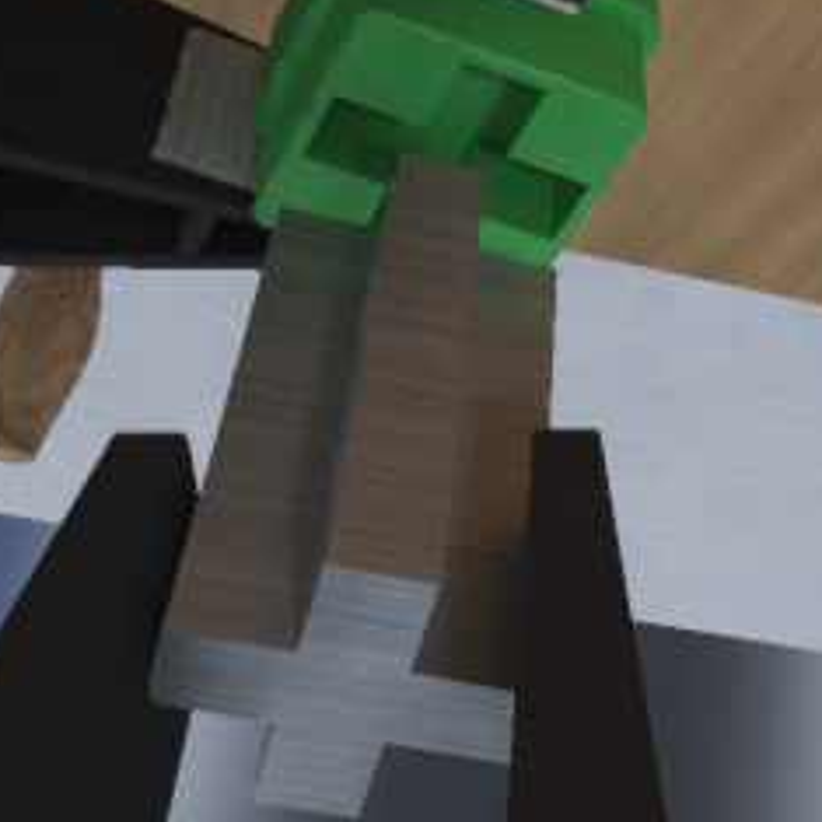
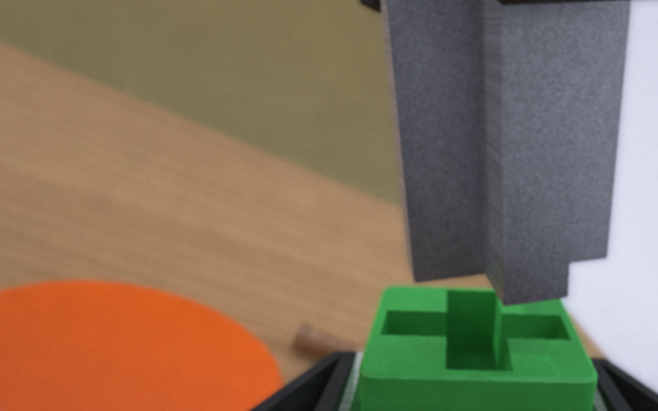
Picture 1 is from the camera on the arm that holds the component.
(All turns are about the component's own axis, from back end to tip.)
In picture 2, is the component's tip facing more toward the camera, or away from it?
away
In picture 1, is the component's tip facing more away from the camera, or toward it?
away
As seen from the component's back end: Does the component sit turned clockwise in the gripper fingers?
yes
